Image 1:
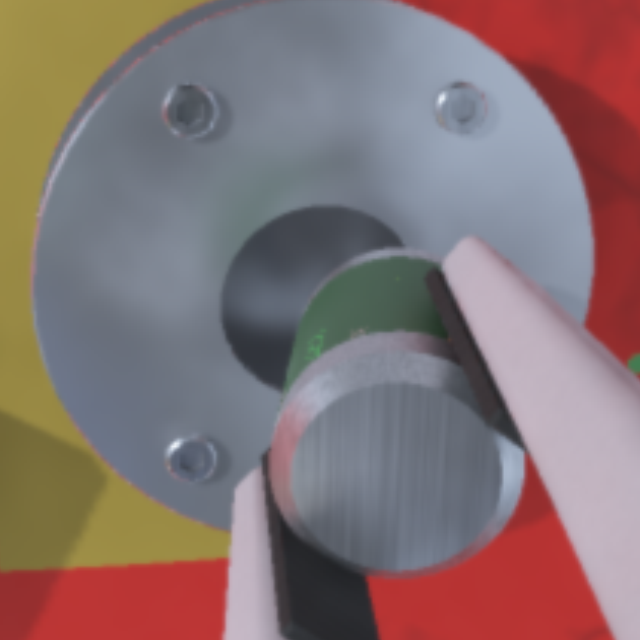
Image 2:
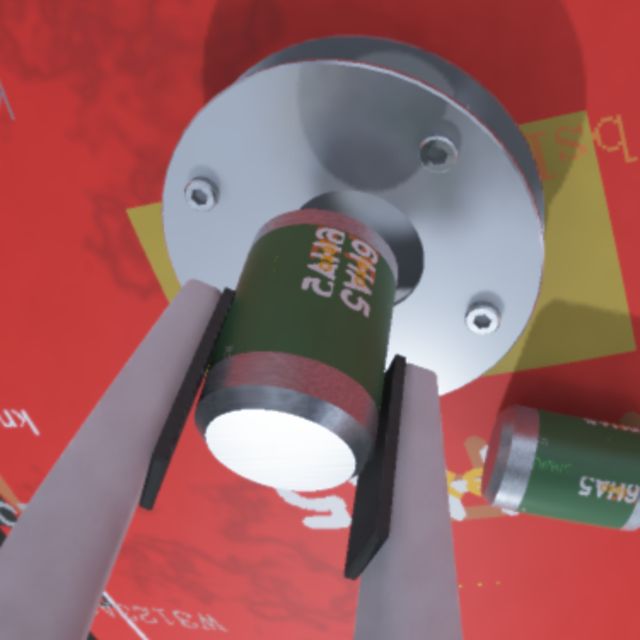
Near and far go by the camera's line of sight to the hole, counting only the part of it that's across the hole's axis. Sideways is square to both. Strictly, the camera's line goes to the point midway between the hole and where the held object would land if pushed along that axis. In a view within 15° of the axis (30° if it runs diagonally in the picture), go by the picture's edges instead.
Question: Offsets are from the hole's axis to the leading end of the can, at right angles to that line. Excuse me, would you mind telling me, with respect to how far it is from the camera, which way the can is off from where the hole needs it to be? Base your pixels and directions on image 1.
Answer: Too far from the camera

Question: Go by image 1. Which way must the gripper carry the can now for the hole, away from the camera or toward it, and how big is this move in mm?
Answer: Toward the camera, 3.7 mm.

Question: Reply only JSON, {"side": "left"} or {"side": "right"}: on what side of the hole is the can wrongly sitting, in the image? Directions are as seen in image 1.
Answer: {"side": "right"}

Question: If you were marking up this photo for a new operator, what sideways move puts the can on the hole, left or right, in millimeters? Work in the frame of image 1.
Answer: Left, 5.4 mm

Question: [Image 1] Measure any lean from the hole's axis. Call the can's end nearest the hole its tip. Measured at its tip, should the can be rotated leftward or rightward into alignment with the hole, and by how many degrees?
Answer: Leftward, 12°

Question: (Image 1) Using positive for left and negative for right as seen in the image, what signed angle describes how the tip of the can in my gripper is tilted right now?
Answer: -12°

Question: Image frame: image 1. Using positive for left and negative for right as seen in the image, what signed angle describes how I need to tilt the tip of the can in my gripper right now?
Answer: 12°
